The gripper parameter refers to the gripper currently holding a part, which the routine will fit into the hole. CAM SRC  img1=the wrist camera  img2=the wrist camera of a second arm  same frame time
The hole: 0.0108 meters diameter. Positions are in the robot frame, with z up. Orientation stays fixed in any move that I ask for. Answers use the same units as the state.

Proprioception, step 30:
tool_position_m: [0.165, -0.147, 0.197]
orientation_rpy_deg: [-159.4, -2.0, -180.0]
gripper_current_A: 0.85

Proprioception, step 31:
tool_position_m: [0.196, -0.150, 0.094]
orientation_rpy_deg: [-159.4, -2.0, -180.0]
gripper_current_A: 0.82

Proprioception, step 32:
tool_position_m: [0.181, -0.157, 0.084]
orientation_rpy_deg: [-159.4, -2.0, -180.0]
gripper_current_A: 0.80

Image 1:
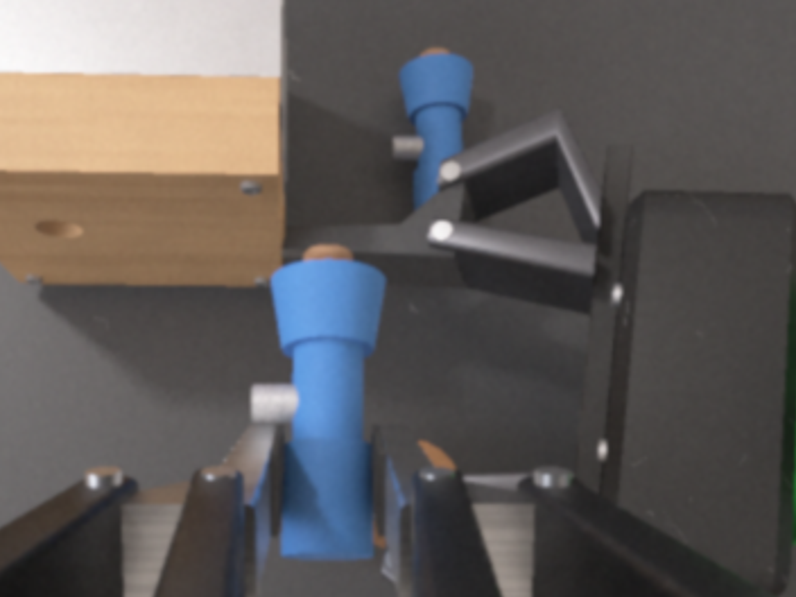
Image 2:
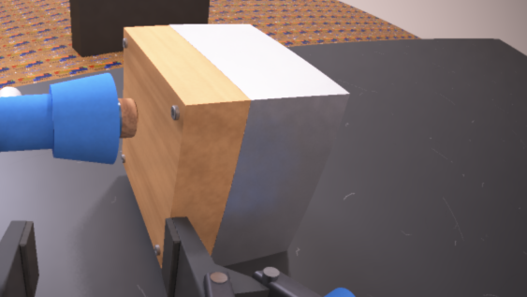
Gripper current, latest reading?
0.80 A

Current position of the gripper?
[0.181, -0.157, 0.084]

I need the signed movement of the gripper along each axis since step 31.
[-0.015, -0.007, -0.010]
